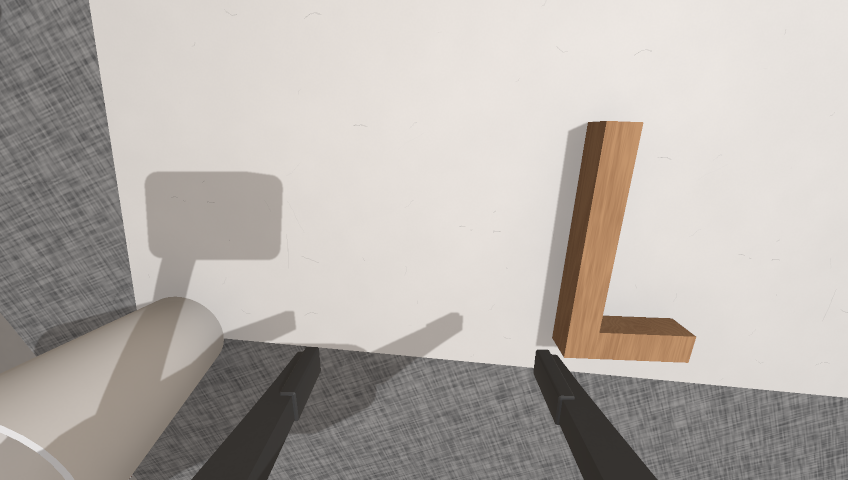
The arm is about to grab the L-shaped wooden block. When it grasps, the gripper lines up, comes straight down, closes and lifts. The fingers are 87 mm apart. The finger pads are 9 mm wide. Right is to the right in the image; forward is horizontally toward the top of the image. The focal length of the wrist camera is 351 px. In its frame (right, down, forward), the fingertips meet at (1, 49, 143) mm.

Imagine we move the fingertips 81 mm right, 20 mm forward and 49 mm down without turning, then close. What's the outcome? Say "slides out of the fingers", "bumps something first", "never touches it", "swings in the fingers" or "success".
success

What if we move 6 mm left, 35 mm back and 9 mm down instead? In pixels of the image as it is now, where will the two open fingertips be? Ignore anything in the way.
(319, 412) and (508, 414)

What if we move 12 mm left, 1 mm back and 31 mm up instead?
(255, 421) and (524, 425)

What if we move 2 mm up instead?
(318, 361) and (535, 364)

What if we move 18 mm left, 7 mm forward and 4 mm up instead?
(270, 348) and (492, 351)

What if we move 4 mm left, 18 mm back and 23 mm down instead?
(329, 360) and (508, 362)

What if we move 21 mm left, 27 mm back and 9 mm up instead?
(267, 429) and (481, 432)

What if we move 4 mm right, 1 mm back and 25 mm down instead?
(344, 329) and (527, 331)

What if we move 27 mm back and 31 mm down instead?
(342, 366) and (511, 368)
